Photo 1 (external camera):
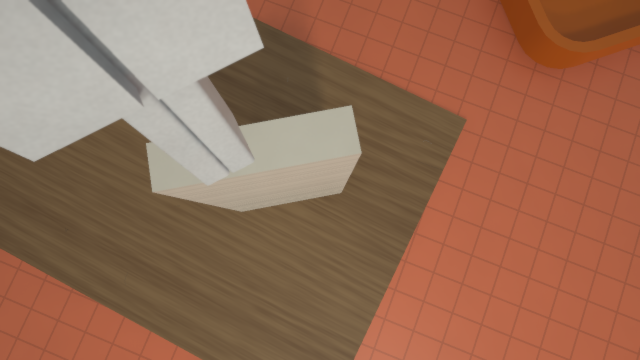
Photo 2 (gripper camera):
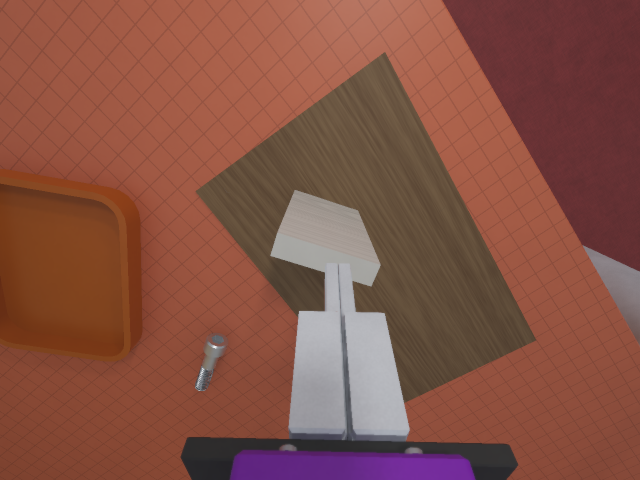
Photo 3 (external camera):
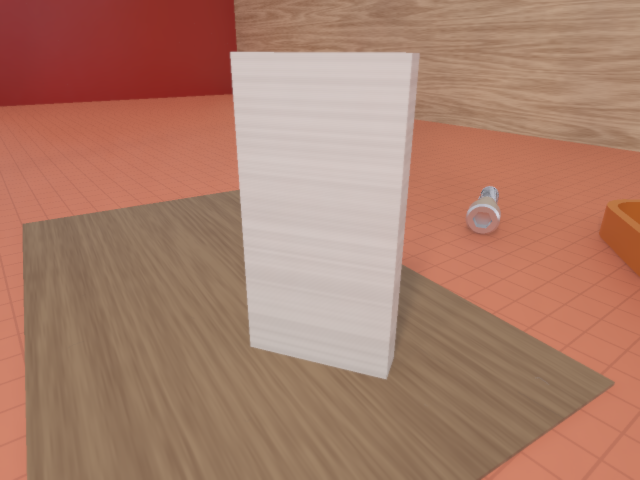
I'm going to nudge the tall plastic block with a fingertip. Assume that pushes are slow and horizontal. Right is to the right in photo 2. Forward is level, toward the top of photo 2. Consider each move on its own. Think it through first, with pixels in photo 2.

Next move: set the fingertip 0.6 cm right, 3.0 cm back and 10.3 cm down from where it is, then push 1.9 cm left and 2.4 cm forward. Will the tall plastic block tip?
Center of mass: [324, 227]
Path: [338, 251] to [316, 225]
The push is 5.0 cm up, and the edge of the base is 0.9 cm past the center of mass.
Tipping takes table friction over about 0.2, and most tables have more.
Answer: Yes.

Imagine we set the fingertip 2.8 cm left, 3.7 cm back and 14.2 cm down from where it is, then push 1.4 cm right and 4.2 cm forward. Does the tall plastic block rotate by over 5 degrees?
Center of mass: [324, 227]
Path: [301, 243] to [315, 202]
Looking along the push, its line passes 1.1 cm left of the center of mass.
Pushing on the left turns it clockwise.
Answer: Yes.

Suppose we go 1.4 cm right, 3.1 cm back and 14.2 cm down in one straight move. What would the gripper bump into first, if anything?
Path of the gripper's tip: [337, 273] to [343, 237]
Height above the table: 15.3 cm to 1.1 cm
After 2.4 cm, a finger hits the tall plastic block at [341, 272].
Answer: The tall plastic block

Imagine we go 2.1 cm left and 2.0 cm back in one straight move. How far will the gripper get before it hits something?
Path of the gripper's tip: [337, 273] to [297, 305]
Height above the table: 15.3 cm to 15.3 cm
Nothing is in the way.
Answer: All the way

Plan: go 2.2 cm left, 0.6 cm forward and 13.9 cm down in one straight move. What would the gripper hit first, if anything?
Path of the gripper's tip: [337, 273] to [307, 201]
Height above the table: 15.3 cm to 1.4 cm
After 2.4 cm, a finger hits the tall plastic block at [336, 263].
Answer: The tall plastic block
